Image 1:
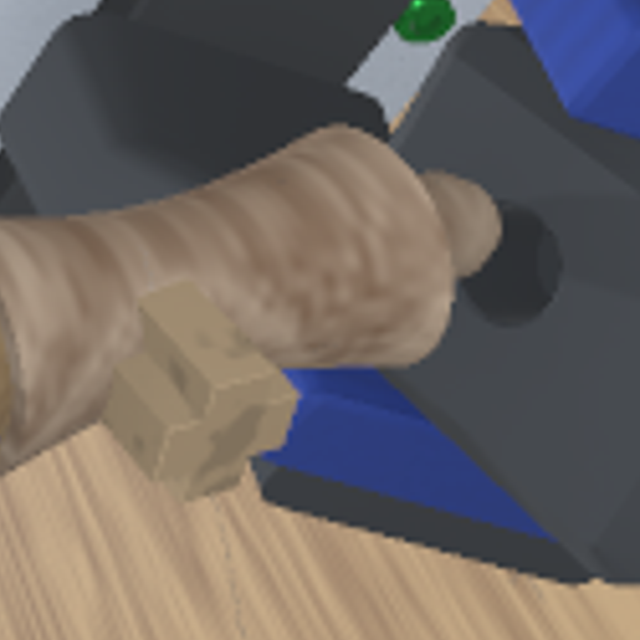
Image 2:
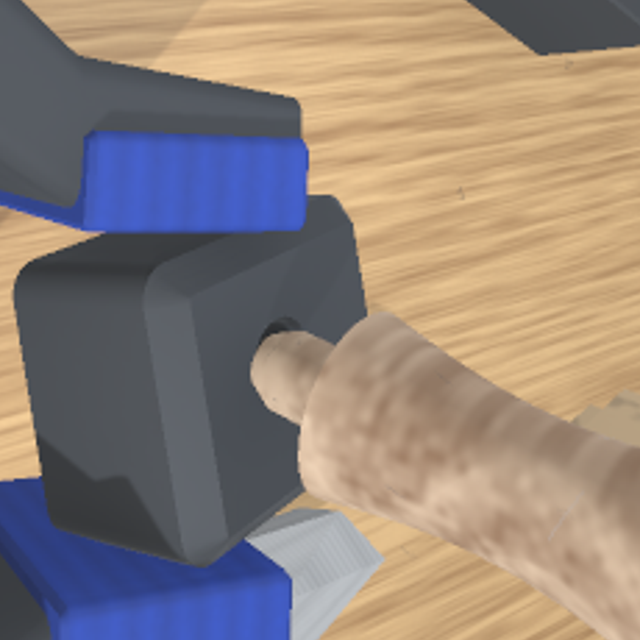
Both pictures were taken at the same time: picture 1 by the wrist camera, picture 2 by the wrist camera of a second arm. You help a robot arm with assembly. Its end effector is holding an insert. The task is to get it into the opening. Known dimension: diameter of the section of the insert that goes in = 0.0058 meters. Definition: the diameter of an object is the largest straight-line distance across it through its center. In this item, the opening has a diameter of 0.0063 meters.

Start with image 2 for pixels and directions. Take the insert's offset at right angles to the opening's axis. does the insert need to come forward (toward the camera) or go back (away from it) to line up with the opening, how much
back, 3 mm
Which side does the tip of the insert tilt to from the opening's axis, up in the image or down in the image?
Up
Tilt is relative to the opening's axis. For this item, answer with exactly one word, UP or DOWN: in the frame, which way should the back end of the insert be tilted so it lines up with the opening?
UP
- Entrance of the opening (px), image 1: (504, 263)
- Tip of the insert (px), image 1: (472, 217)
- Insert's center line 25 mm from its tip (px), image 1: (91, 312)
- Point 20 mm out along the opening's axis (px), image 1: (257, 259)
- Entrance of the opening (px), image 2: (283, 364)
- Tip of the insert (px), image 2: (268, 360)
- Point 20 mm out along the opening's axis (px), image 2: (536, 388)
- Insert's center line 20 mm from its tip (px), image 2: (523, 487)
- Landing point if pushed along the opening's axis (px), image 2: (260, 359)
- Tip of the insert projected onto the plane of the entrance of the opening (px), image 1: (480, 218)
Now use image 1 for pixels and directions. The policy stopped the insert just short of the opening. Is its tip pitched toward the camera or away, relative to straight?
Its tip is pitched toward the camera.
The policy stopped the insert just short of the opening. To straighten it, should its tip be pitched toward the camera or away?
Its tip should be pitched away from the camera.
